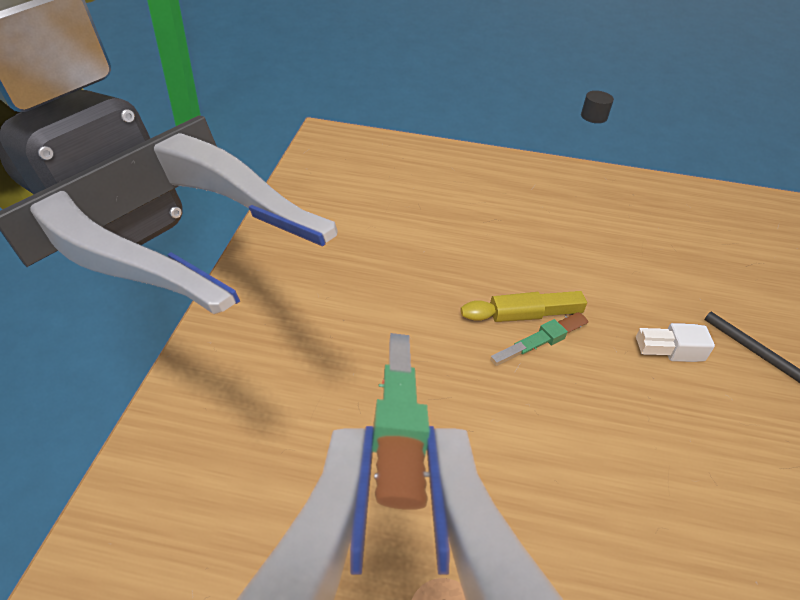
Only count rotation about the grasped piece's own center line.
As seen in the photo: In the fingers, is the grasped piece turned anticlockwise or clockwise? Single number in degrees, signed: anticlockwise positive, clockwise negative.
-7.7

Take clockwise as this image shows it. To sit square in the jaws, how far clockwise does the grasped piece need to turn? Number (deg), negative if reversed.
-7.7

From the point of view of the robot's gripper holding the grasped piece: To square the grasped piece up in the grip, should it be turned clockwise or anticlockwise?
Anticlockwise
